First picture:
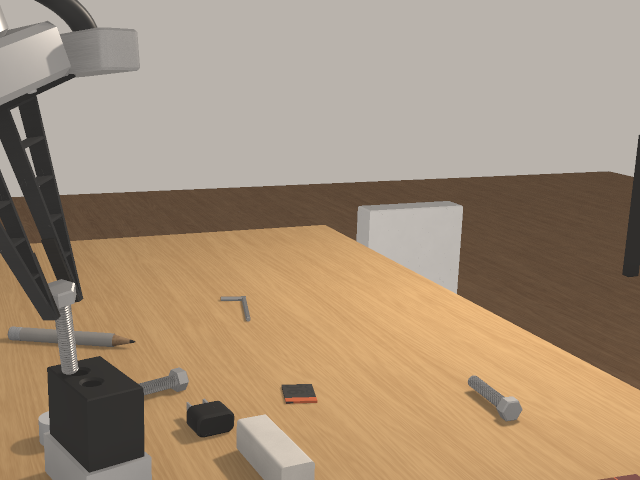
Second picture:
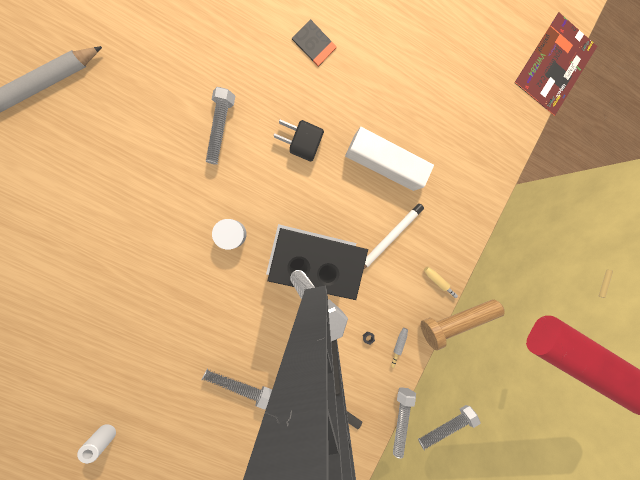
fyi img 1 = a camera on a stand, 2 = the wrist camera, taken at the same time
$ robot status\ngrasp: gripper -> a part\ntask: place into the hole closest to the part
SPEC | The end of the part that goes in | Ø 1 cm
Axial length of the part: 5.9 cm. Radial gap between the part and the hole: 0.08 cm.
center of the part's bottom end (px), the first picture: [70, 369]
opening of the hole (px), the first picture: [78, 371]
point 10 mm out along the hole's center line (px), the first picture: [78, 355]
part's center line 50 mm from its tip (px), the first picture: [61, 300]
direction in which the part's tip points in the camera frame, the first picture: [-0.04, 0.87, 0.50]
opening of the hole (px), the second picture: [298, 267]
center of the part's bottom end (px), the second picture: [297, 277]
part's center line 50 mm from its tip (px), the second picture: [323, 316]
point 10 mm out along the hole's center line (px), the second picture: [299, 270]
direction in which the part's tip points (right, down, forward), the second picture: [-0.31, -0.24, 0.92]
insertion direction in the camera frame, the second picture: [-0.13, -0.03, 0.99]
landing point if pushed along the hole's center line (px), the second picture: [297, 276]
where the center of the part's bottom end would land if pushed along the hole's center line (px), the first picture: [70, 373]

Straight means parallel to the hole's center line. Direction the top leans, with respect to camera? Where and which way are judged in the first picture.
Toward the camera.

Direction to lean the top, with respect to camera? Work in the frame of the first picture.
Away from the camera.

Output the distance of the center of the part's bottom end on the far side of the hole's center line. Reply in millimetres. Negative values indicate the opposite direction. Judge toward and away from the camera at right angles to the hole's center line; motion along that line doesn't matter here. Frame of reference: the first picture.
-2.5

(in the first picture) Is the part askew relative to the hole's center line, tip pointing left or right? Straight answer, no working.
right

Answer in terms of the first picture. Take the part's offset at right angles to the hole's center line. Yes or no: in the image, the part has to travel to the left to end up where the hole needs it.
No

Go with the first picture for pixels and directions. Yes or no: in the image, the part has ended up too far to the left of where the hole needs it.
Yes

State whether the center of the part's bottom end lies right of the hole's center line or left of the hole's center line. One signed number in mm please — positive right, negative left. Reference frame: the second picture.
-0.7

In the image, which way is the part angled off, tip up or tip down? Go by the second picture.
Tip up

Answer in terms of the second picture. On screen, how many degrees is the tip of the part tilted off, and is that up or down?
12°, up
